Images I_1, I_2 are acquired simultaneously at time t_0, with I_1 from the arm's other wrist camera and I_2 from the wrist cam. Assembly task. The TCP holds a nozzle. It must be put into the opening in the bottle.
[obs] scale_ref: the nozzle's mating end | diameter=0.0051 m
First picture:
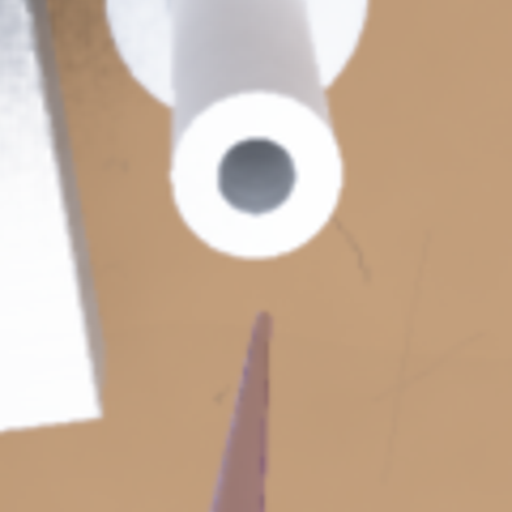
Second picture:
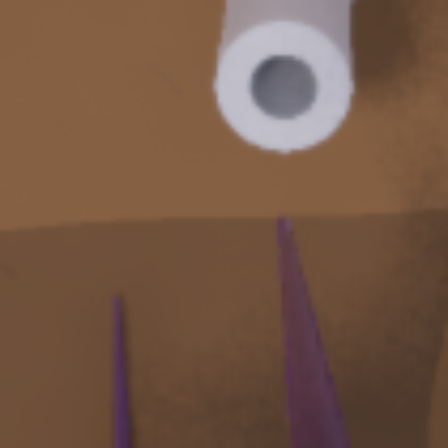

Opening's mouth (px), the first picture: (256, 176)
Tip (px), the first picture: (263, 317)
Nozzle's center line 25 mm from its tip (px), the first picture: (241, 480)
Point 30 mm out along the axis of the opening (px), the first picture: (271, 312)
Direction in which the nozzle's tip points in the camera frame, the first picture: [0.09, -0.55, 0.83]
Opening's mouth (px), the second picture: (283, 87)
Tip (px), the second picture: (282, 220)
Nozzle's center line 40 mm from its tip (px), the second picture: (319, 443)
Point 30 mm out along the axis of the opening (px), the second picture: (275, 216)
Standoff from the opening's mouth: 30.9 mm
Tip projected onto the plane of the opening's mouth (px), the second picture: (289, 87)
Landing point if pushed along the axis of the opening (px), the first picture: (249, 177)

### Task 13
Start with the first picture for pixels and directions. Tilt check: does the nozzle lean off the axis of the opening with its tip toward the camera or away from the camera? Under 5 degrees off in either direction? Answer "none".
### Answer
none

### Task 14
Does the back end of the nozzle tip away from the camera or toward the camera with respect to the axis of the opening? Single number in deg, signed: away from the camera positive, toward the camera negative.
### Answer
2

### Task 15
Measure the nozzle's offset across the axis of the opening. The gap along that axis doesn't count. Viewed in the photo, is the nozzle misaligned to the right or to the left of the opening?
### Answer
Left

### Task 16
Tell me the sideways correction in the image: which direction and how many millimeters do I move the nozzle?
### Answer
Right, 0.6 mm

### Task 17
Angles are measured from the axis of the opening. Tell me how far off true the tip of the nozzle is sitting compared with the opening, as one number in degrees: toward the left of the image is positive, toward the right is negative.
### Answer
-6°

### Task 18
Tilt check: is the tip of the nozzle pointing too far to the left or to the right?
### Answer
right

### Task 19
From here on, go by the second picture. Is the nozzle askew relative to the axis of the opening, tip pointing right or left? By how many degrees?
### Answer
Left, 5 degrees

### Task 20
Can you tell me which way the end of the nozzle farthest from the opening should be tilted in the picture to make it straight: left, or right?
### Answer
Left

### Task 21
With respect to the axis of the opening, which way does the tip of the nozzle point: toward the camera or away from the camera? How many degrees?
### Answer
Away, 3 degrees

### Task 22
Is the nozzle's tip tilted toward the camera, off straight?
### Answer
No.
